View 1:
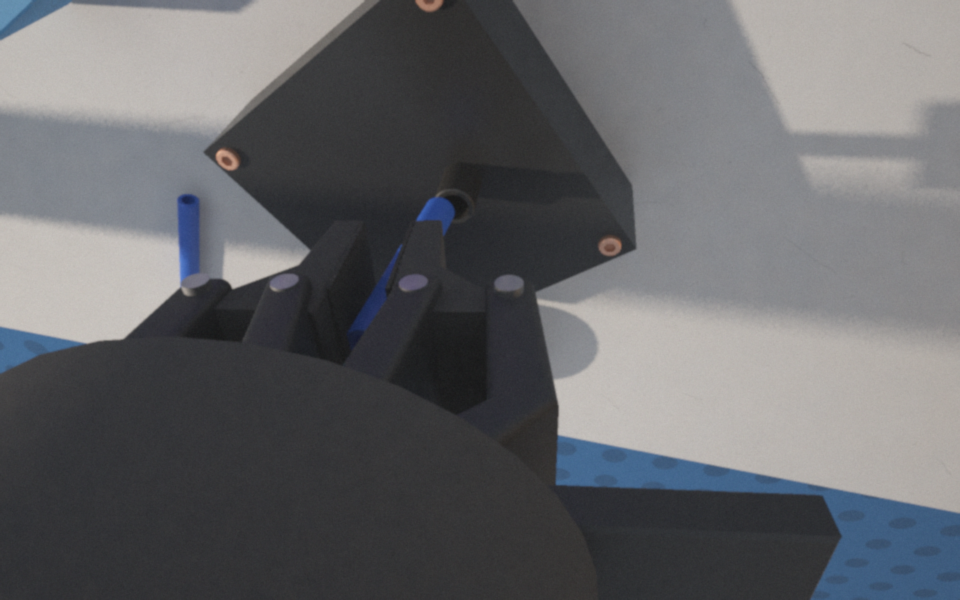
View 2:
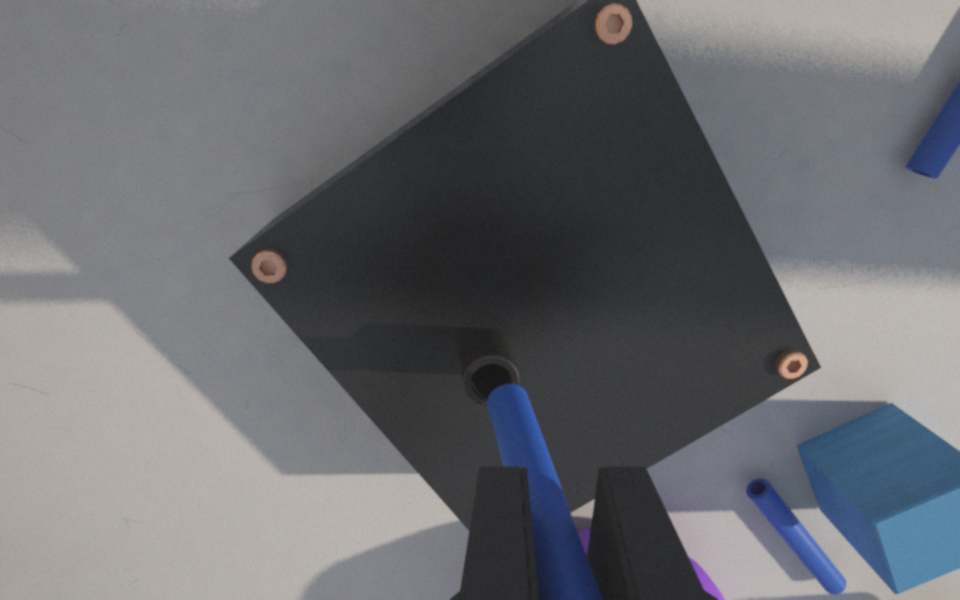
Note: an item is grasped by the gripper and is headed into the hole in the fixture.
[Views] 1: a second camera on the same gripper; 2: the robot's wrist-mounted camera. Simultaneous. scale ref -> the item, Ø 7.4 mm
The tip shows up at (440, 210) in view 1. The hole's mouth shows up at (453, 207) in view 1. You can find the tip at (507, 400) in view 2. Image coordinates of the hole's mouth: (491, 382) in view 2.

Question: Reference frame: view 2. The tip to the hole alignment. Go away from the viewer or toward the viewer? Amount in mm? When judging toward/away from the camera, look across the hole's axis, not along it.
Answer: 2 mm toward
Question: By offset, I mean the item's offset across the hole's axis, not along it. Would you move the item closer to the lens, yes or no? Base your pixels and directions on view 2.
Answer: Yes
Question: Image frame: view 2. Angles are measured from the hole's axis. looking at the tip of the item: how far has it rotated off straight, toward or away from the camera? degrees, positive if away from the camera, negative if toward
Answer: -7°
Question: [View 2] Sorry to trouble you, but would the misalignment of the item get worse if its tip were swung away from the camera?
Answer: No
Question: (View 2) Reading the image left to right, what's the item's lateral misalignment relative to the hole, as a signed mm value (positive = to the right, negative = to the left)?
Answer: +2 mm
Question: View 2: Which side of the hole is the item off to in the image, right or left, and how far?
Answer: Right, 2 mm
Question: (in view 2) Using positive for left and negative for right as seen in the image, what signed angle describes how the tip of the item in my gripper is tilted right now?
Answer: 3°
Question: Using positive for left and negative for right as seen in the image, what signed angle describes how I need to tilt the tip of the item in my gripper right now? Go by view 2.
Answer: -3°
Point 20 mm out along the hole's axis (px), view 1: (438, 257)
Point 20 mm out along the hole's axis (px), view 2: (503, 444)
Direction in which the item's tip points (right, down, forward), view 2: [-0.15, -0.45, 0.88]
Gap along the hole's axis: 4 mm
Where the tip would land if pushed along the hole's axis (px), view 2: (505, 390)
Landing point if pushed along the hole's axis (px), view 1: (443, 201)
